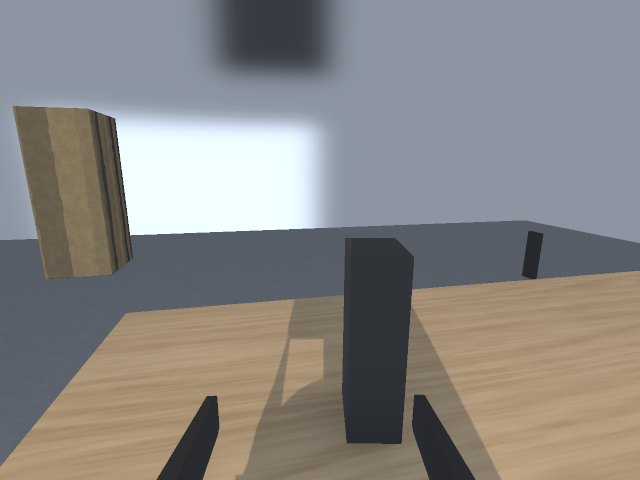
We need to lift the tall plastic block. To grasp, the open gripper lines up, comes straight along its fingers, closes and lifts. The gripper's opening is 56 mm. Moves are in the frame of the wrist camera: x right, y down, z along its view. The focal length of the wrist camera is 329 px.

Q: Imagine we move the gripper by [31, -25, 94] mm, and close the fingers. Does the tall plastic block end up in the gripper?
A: Yes
